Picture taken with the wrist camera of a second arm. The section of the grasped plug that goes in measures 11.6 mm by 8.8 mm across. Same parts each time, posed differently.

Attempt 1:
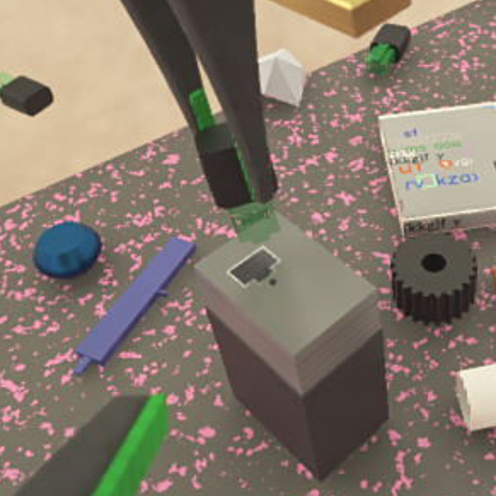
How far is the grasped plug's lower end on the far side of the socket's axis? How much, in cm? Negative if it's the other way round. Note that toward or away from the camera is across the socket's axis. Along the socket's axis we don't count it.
0.4

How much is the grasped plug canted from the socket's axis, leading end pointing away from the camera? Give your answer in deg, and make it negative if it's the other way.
-3

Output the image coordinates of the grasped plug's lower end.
(258, 229)

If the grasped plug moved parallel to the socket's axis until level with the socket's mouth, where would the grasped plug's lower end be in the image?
(263, 252)

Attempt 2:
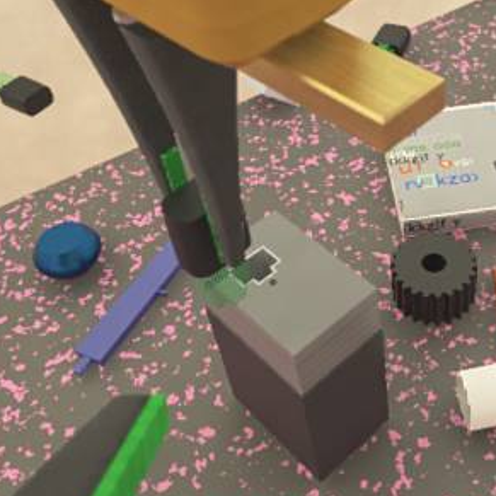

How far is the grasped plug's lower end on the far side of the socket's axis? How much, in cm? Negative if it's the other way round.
-1.6

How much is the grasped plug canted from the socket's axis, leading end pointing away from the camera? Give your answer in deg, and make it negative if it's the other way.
0

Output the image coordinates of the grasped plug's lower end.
(226, 290)

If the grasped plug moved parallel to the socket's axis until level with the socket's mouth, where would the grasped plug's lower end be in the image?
(235, 318)

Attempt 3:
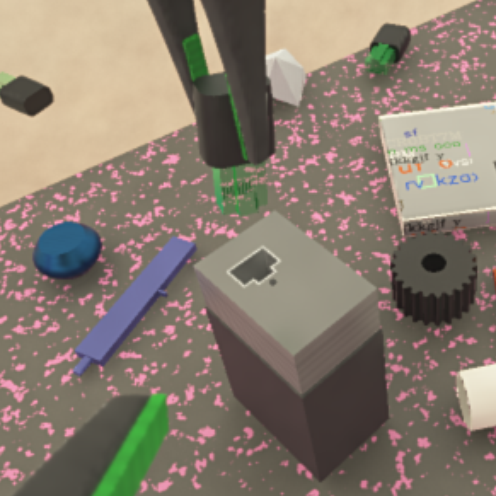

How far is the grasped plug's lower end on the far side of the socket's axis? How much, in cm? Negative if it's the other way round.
-0.5

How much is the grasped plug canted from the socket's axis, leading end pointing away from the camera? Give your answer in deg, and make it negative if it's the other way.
-9

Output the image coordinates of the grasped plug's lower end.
(242, 203)

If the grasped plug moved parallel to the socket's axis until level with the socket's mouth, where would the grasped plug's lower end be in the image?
(259, 278)

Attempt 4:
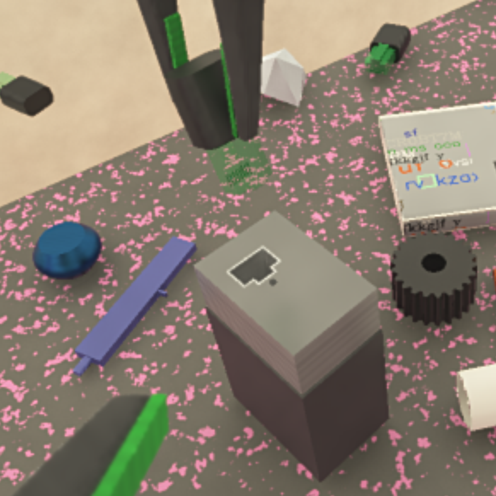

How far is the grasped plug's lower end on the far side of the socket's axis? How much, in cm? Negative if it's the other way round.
0.2

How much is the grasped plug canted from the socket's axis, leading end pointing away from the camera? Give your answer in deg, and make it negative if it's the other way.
-18

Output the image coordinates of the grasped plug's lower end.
(249, 183)

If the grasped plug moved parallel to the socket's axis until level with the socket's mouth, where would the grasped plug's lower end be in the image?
(265, 257)

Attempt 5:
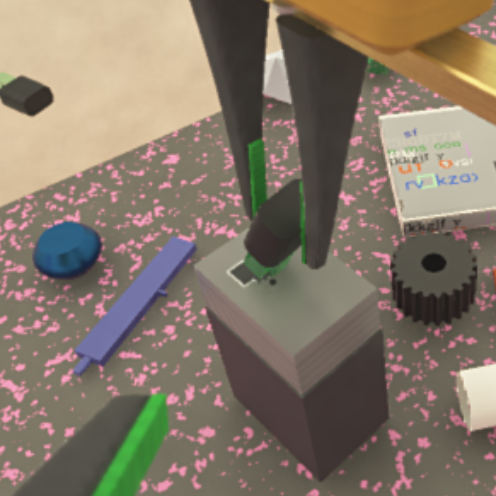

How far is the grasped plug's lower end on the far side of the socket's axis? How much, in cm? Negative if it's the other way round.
-0.1

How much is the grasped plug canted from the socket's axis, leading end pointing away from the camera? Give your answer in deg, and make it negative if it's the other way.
24

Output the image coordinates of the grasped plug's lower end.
(266, 258)

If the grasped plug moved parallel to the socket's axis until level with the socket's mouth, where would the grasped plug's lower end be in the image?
(267, 266)
